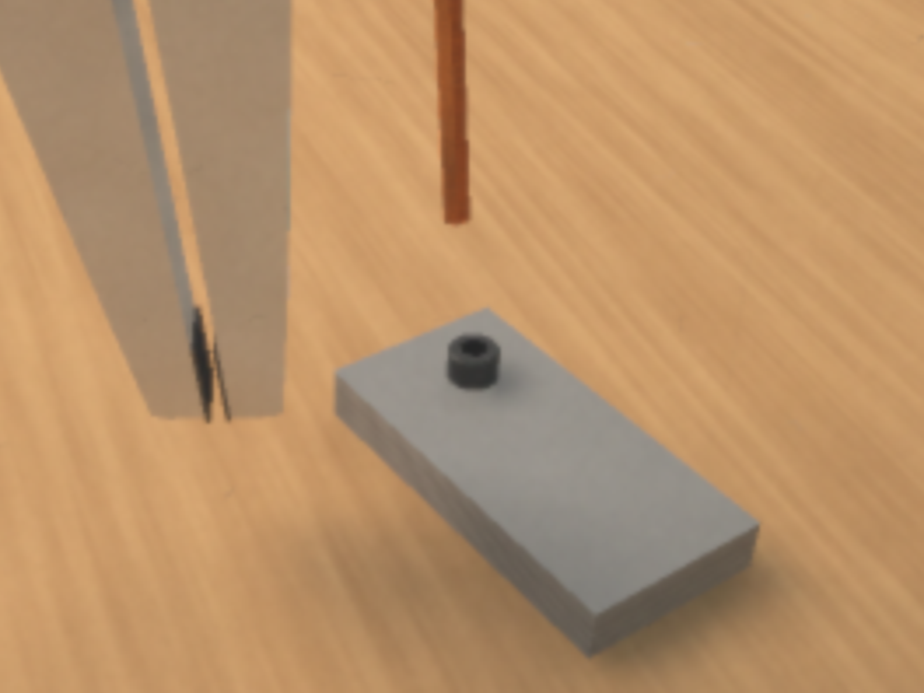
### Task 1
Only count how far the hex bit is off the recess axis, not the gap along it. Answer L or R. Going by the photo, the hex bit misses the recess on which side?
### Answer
L

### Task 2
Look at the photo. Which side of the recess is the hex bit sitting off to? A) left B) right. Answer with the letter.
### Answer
A

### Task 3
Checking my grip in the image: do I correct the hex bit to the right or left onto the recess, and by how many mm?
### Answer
Right, 3 mm

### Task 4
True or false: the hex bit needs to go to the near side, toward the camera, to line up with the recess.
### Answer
False

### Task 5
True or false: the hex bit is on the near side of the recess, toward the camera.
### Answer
True

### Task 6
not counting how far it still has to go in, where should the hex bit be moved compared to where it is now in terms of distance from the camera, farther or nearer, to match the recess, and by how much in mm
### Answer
farther, 3 mm

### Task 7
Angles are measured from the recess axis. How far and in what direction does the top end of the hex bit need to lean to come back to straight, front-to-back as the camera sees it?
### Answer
3° toward the camera

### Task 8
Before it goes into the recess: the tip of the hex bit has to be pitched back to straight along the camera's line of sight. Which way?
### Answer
Away from the lens

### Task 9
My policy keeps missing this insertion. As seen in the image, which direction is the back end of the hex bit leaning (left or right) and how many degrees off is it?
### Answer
Left, 5 degrees
